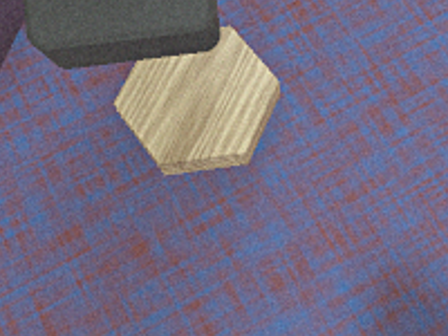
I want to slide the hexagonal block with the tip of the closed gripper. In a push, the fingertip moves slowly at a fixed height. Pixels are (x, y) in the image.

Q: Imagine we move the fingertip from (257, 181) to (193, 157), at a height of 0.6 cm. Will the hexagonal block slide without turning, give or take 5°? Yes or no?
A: No
